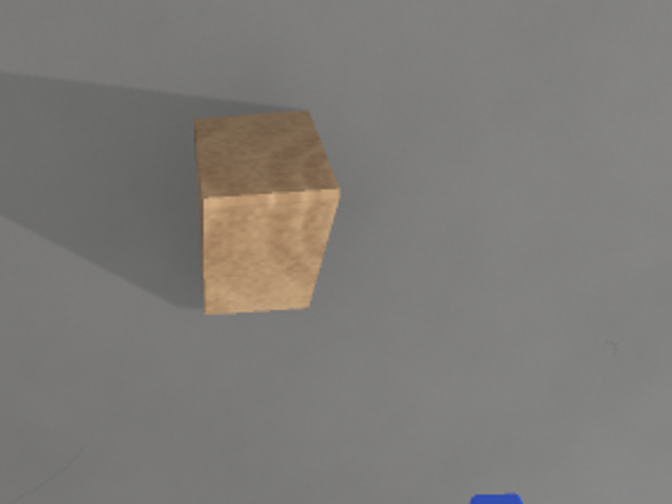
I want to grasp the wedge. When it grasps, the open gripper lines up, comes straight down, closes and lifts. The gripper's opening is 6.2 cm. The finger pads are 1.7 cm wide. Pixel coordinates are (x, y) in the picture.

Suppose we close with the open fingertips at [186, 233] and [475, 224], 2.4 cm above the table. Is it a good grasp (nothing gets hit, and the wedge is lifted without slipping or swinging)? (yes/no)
yes
